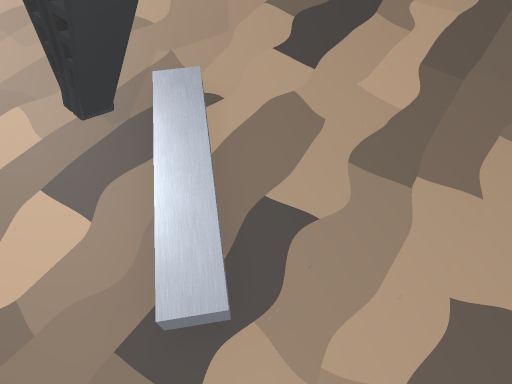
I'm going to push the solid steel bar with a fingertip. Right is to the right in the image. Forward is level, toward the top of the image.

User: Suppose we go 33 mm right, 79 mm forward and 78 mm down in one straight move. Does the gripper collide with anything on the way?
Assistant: Yes.
